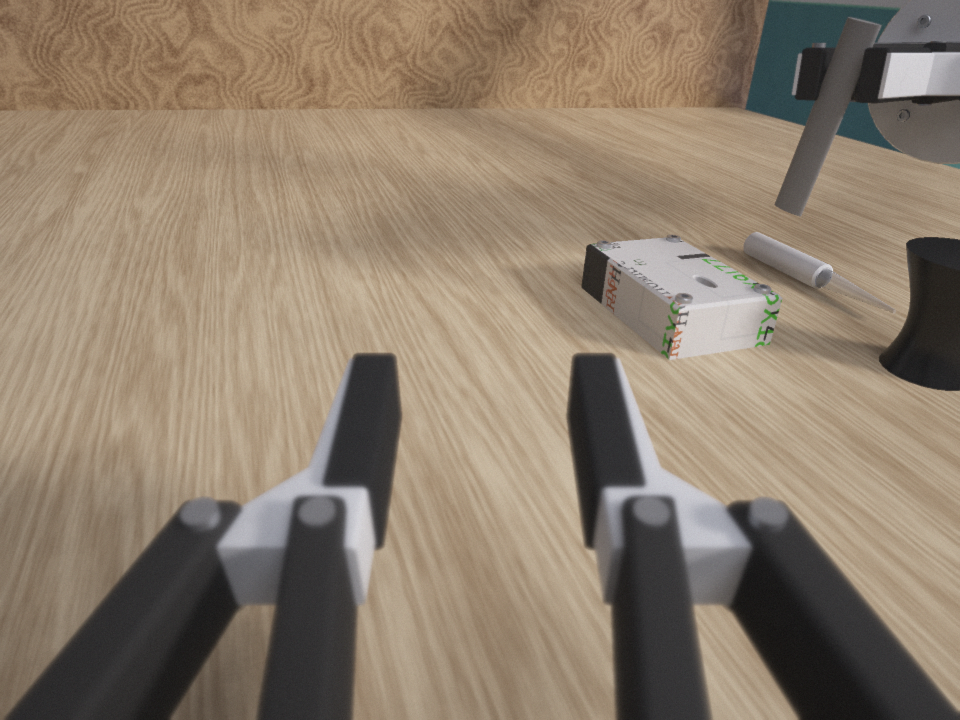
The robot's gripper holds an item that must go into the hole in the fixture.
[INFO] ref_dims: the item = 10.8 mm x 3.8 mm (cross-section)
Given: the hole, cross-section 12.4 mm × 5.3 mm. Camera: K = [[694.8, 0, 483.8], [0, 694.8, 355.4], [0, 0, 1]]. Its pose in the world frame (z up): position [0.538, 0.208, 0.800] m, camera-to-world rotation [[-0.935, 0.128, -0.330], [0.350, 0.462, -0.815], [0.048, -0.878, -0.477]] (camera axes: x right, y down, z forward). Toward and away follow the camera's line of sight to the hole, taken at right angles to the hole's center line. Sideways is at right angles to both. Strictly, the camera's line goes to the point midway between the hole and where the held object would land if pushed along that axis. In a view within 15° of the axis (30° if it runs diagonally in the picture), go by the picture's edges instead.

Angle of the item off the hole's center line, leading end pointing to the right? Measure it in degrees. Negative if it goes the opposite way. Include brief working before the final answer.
Leading end at (787, 210)
50 mm back along its center line: (847, 63)
If it were straight, that would be at (827, 58)
The difference has a component of 20.1 px to the right
At about 3.41 px/mm, that's 20.1 / 3.41 = 5.9 mm
Its top leans asin(5.9 / 50) = 7° that way, so its leading end points to the left
Answer: -7

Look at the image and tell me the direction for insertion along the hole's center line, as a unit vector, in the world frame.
[0.00, 0.00, -1.00]

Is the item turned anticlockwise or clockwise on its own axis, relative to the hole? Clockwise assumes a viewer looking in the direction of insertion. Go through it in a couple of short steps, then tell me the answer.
Across its leading end, its midline runs from (775, 204) to (800, 216)
Matched to the hole, that would run from (778, 203) to (797, 216)
So it's rolled about 18° anticlockwise
Answer: Anticlockwise

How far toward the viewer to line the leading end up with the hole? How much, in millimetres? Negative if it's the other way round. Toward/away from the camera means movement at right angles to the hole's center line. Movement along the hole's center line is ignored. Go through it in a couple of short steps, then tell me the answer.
Leading end at (787, 210), hole at (705, 281)
Gap along the axis ≈ 32.7 mm
Pushed straight in, it lands at (765, 294)
Its miss has a component of 2.2 px toward the viewer
Scale that way ≈ 0.92 px/mm
Offset = 2.2 / 0.92 = 2.4 mm
Answer: -2.4

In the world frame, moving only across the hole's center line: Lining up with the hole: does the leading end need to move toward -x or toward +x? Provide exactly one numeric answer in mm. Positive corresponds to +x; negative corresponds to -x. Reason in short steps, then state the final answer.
Move to the right ≈ -22.7 mm, along [-0.73, 0.68, 0.00]
Move away from the viewer ≈ 2.4 mm, along [-0.68, -0.73, 0.00]
x: -22.7 × -0.73 + 2.4 × -0.68 = 14.9 mm
Answer: +14.9

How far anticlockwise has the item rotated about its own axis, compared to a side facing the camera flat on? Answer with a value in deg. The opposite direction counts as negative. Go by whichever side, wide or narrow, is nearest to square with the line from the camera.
-25

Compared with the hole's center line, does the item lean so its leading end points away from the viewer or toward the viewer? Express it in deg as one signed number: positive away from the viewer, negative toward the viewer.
+5

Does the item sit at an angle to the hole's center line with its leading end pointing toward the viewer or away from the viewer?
Away

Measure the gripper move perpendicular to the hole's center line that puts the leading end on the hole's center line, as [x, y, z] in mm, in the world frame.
[15.0, -17.2, 0.0]
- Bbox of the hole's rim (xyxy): [693, 275, 716, 287]
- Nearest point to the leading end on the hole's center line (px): (722, 199)
